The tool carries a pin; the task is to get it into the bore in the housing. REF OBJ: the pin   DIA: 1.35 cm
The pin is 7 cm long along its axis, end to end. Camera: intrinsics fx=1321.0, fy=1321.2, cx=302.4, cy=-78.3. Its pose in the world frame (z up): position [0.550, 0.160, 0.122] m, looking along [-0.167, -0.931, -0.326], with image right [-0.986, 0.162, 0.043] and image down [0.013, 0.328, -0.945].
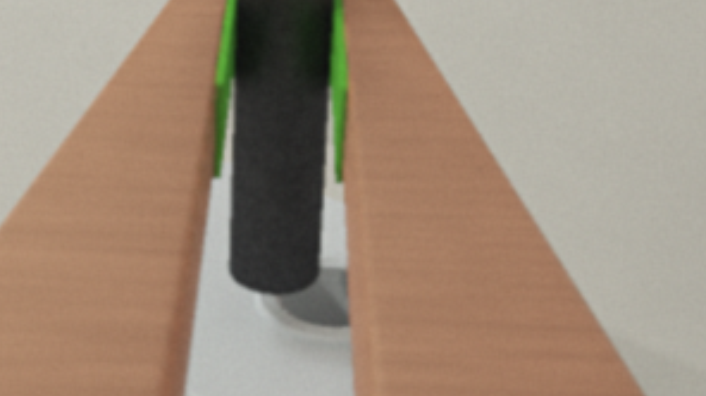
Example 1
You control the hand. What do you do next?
Move the pin 8.8 mm right and 5.1 mm away from the camera. Then slide it straight in.

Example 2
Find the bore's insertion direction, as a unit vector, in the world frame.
[0.00, 0.00, -1.00]

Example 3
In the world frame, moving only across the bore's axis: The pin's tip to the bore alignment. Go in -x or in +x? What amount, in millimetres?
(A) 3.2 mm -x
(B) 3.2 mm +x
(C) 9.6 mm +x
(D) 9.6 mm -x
D

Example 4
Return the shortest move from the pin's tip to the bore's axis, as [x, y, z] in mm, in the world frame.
[-9.6, -3.3, 0.0]

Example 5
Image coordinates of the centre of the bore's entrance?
[332, 290]

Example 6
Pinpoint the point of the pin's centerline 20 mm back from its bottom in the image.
[279, 146]

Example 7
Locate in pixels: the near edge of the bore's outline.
[331, 323]

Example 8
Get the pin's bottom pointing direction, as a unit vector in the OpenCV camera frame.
[-0.04, 0.94, 0.33]

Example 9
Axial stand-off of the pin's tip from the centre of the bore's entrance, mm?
6.9 mm

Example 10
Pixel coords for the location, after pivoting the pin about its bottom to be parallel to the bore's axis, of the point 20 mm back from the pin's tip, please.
[279, 146]

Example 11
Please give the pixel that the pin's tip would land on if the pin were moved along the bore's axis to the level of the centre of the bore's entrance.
[272, 307]
